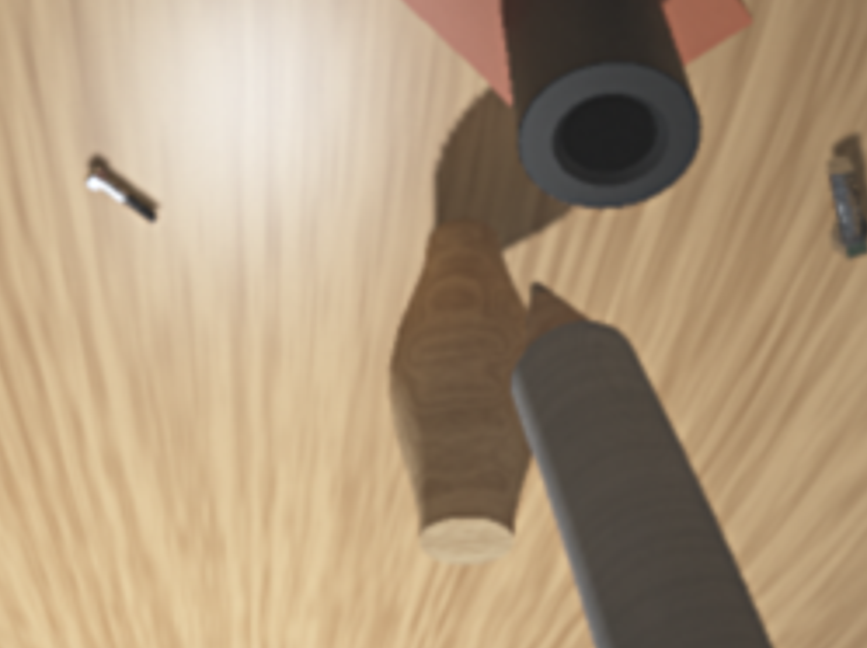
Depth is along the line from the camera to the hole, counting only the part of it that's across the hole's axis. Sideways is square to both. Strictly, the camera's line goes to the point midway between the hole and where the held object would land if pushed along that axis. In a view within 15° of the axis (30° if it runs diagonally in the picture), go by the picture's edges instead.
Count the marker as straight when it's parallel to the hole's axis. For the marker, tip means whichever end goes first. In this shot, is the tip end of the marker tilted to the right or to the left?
It's tilted to the left.

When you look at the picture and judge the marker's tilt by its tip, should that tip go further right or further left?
The tip should go further right.

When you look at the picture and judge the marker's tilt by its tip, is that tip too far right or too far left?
The tip is too far left.

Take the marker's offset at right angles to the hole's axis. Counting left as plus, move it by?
-15 mm

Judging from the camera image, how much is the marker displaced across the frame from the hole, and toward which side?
15 mm toward the left

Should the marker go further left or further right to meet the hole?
right

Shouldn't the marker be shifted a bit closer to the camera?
No

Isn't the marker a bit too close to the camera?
Yes

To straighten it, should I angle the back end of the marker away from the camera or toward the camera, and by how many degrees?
Away from the camera, 11 degrees

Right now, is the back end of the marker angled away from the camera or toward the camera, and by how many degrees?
Toward the camera, 11 degrees

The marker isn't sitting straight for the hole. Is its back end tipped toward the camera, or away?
Toward
